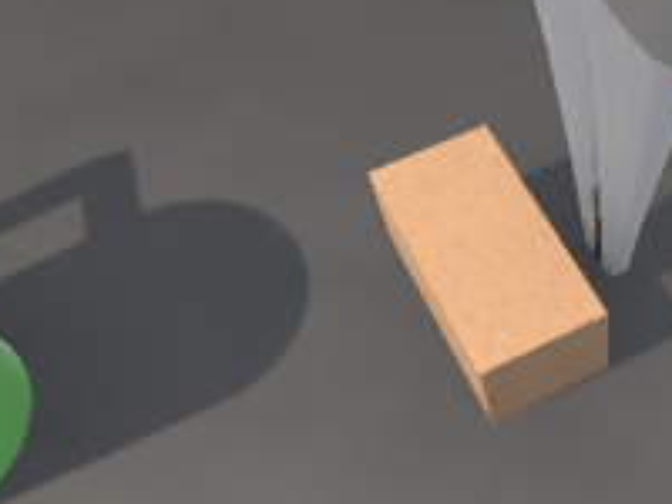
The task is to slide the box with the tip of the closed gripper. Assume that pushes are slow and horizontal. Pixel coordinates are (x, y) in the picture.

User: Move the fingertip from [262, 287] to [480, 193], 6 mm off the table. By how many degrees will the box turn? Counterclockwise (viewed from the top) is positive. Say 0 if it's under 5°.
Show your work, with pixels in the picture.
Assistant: In the picture, it goes mostly right.
The center of mass is at [488, 270]. Projected to the push's height, it's at [492, 287].
The push's line passes above the center of mass.
Pushing right, above the center of mass, turns it clockwise.
Answer: -38
